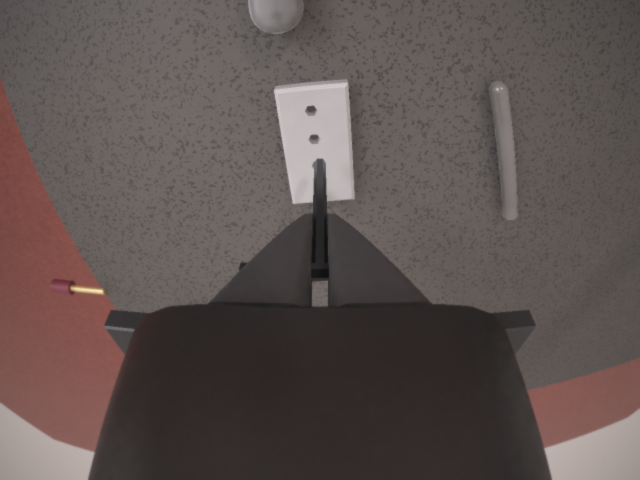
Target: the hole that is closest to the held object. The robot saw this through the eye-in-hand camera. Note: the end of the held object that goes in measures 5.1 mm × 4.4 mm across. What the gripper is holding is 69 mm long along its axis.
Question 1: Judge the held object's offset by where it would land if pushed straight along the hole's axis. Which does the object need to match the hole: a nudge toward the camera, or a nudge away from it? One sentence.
It needs a nudge toward the camera.
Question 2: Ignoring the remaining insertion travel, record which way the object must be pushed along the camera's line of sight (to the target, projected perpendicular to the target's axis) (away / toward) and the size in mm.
Toward, 4 mm
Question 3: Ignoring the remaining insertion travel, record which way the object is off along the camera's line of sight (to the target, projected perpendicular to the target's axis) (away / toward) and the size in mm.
Away, 4 mm
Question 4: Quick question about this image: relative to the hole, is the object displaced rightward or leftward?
It's displaced rightward.
